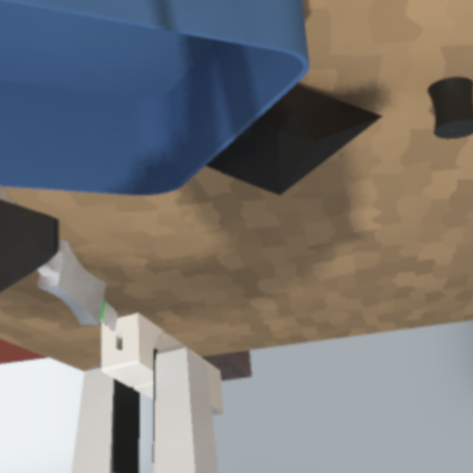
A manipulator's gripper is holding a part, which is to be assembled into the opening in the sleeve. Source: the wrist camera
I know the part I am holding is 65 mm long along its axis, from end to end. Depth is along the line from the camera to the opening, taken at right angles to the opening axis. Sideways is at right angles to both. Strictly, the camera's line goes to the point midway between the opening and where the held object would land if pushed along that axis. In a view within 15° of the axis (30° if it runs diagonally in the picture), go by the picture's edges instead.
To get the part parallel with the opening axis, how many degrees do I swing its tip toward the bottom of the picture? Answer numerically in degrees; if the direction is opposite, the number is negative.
-5
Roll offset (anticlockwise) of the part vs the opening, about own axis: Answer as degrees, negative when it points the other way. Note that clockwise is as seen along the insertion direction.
-10
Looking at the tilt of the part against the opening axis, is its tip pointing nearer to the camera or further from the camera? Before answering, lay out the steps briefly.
If it were straight, the part would be seen about 35° from end-on
It's seen about 28° from end-on
Its tail end leans 35 - 28 = 7° nearer to the camera, so its tip points further from the camera
Answer: Further
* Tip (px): (114, 323)
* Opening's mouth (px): (119, 341)
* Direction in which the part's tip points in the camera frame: [0.00, 0.44, 0.90]
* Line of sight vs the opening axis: 34 deg
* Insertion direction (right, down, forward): [0.16, 0.43, 0.89]
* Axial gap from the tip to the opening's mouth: 3.9 mm
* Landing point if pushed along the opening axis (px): (123, 329)
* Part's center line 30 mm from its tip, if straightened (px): (31, 269)
